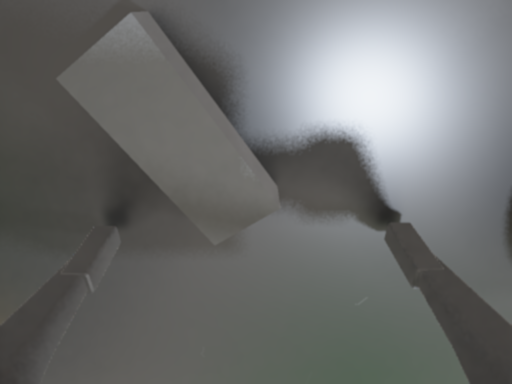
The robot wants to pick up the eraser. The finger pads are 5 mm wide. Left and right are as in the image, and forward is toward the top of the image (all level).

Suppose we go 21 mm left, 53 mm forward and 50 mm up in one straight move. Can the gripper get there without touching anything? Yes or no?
Yes
